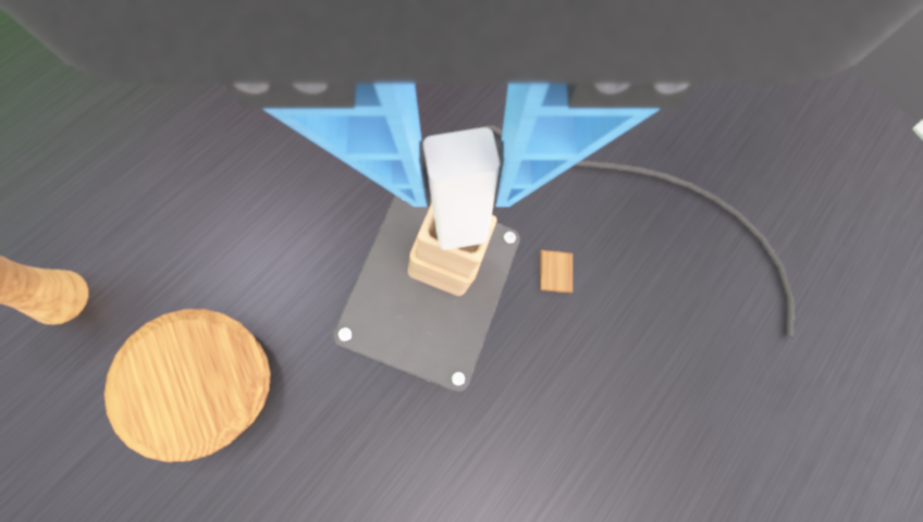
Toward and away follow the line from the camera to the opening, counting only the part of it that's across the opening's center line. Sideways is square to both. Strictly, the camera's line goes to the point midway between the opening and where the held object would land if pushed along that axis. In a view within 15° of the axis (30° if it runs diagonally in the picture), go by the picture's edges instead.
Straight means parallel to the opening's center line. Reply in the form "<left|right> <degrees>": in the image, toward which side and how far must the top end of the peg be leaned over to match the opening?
right 8
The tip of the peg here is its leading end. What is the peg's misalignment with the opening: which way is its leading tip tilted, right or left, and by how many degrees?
Right, 8 degrees
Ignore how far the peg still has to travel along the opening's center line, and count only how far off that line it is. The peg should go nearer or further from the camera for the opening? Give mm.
Further, 1.9 mm.
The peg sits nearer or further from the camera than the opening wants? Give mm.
Nearer, 1.9 mm.
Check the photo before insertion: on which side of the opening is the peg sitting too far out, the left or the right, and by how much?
The right, 1.5 mm
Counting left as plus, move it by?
1.5 mm
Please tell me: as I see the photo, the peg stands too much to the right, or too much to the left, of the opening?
Too much to the right
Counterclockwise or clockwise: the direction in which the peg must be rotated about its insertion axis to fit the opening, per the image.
clockwise
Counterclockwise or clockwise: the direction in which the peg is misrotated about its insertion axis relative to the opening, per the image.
counterclockwise
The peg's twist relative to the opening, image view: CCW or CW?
CCW
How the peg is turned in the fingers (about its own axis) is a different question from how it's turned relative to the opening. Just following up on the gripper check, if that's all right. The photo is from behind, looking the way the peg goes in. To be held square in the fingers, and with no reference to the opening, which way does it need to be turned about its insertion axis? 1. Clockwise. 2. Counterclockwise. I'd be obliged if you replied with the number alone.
1
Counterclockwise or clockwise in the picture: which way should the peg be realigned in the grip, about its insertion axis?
clockwise
